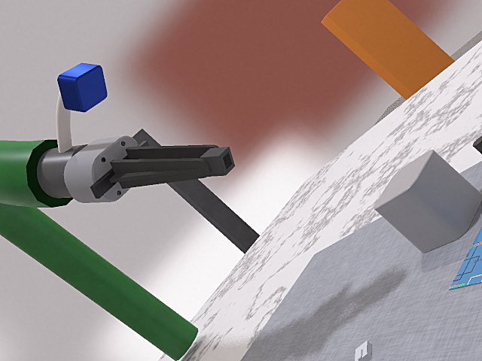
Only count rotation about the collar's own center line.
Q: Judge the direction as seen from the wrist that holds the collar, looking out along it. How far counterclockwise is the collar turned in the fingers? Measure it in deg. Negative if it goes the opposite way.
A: 4
